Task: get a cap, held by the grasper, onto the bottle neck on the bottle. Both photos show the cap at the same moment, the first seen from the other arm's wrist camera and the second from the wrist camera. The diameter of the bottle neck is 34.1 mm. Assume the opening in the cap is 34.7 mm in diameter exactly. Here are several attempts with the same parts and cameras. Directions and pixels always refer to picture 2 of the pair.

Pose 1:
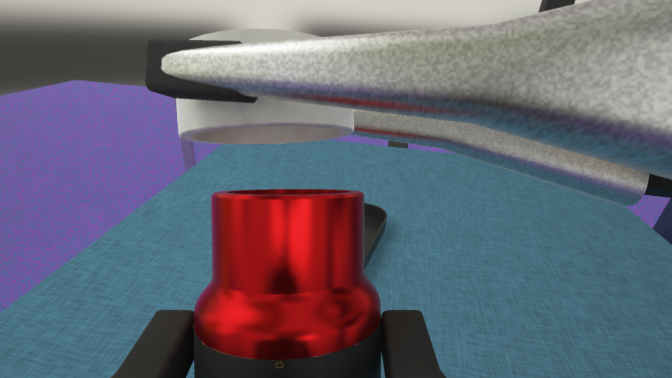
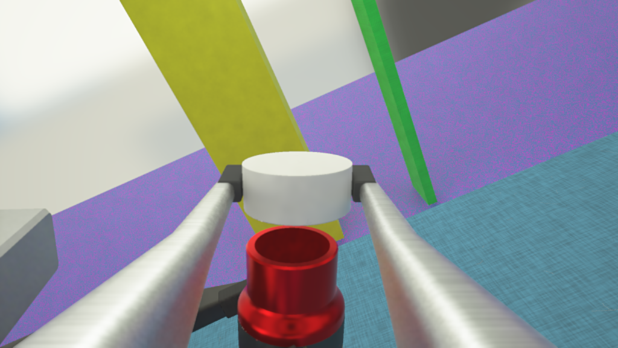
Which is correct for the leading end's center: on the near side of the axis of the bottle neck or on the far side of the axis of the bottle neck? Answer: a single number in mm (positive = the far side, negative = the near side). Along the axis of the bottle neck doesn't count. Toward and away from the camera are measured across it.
5.3
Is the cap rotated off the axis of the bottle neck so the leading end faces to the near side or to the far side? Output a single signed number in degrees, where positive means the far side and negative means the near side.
-3
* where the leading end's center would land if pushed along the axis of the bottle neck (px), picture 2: (297, 237)
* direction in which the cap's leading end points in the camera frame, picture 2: [0.00, 0.97, 0.25]

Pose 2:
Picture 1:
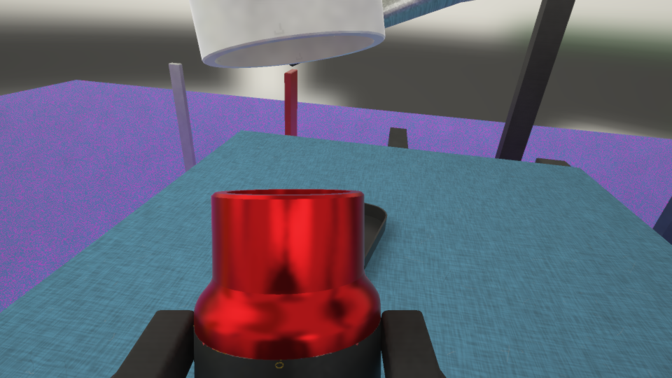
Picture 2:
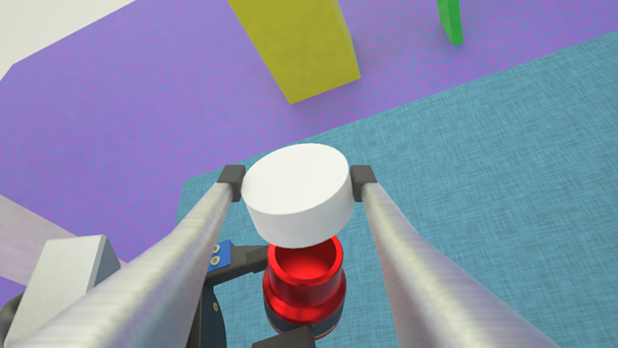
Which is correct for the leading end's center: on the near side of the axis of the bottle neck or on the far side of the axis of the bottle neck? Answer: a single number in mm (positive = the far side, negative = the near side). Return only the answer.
-1.9
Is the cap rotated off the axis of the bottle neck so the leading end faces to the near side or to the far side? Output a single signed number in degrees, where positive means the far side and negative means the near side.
-5
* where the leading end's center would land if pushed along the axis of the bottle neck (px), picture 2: (302, 254)
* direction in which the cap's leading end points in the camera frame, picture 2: [0.21, 0.77, 0.60]
